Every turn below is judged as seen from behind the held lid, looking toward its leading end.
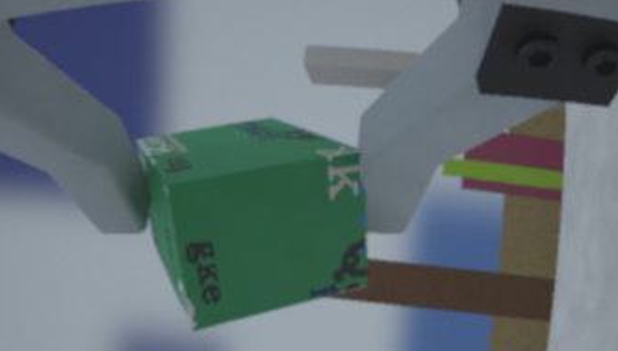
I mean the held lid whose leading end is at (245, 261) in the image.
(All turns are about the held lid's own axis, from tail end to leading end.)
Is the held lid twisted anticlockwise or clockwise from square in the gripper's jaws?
Anticlockwise
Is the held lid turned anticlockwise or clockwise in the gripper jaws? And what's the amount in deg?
24° anticlockwise
